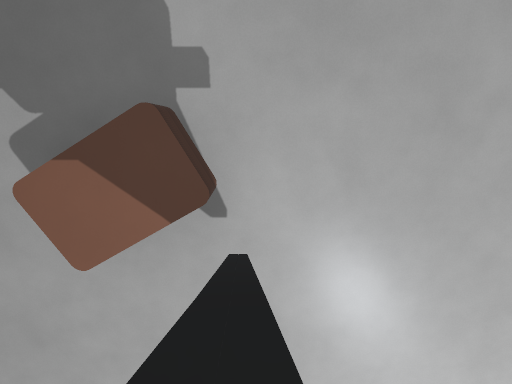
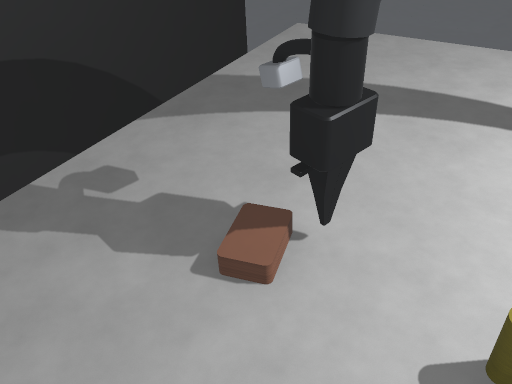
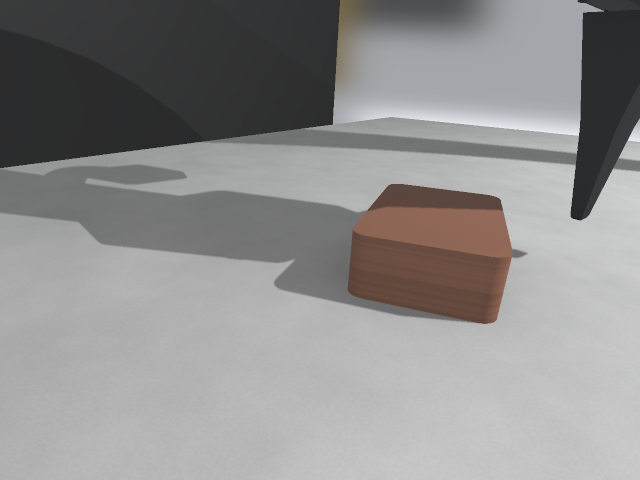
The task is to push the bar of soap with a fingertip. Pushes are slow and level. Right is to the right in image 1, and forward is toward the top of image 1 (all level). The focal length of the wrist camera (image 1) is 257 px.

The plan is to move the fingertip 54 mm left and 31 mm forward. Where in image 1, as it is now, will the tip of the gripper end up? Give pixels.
[138, 205]

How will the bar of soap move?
It slides along with almost no turn.

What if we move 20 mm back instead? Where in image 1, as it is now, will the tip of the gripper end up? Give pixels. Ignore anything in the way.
[238, 286]

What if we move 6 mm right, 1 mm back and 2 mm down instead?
[248, 256]

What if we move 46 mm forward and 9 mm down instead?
[238, 177]
